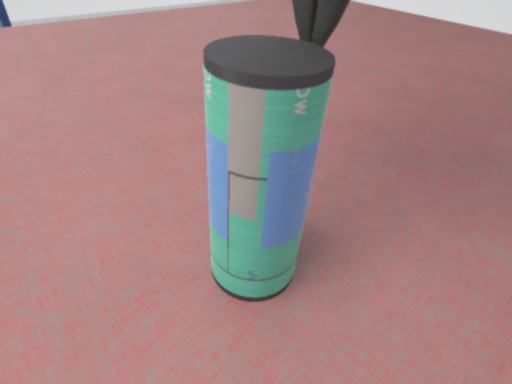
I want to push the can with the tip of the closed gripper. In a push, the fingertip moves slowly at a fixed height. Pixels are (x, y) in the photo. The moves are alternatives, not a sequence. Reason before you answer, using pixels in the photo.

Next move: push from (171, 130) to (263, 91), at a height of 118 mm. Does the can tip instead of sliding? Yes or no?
Center of mass: (259, 184)
The push is 118 mm up, and the edge of the base is 26 mm past the center of mass.
Tipping takes table friction over about 0.2, and most tables have more.
Answer: Yes

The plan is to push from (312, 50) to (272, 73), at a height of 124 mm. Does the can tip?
Center of mass: (259, 184)
The push is 124 mm up, and the edge of the base is 26 mm past the center of mass.
Tipping takes table friction over about 0.2, and most tables have more.
Answer: Yes
